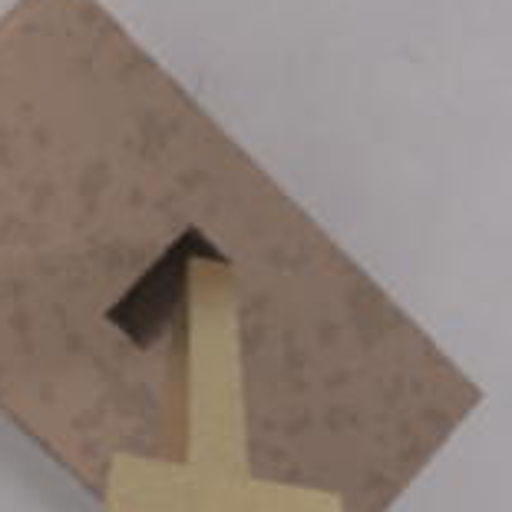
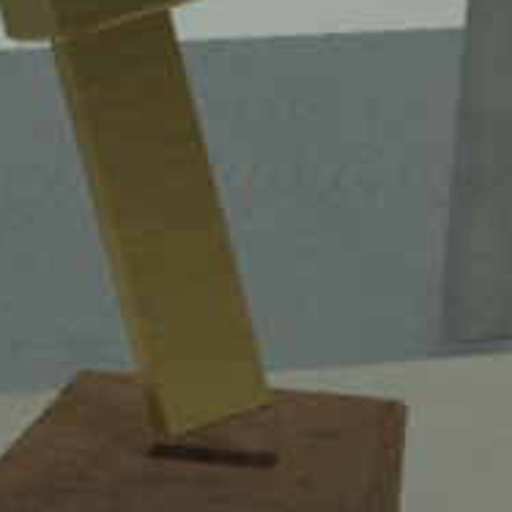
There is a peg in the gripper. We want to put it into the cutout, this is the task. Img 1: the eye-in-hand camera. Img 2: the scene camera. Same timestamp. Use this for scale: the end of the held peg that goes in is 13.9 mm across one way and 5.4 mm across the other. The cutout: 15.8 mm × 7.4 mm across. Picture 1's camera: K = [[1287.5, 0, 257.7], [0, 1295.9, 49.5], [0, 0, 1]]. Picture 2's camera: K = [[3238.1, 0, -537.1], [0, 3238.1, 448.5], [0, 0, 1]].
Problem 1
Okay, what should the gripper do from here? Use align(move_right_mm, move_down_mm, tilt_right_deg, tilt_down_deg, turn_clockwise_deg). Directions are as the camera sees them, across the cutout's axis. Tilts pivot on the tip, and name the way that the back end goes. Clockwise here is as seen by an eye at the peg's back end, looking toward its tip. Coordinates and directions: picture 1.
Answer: align(-2.8, -1.9, 12, -13, 34)
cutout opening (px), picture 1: (168, 288)
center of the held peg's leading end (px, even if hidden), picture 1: (199, 311)
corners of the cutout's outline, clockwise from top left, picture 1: (191, 223), (230, 262), (145, 354), (105, 316)
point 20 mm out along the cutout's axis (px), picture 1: (202, 321)
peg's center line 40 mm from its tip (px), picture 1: (201, 491)
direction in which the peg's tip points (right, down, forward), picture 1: [-0.05, -0.23, 0.97]
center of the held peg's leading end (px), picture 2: (213, 420)
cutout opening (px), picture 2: (210, 455)
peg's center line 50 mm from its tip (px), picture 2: (111, 34)
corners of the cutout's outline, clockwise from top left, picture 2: (153, 441), (278, 454), (269, 469), (142, 455)
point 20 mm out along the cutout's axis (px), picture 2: (220, 300)
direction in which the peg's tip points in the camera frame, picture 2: [0.29, 0.95, 0.16]
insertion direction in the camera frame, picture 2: [0.00, 0.96, 0.27]
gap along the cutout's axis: 5 mm
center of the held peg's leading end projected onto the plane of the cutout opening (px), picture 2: (210, 462)
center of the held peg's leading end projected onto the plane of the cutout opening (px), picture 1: (190, 302)

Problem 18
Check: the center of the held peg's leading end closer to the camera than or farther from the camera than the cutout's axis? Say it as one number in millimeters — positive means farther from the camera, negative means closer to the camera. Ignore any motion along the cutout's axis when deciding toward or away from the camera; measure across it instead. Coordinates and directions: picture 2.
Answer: -3

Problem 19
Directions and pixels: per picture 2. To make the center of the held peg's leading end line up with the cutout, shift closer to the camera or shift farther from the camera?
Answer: farther
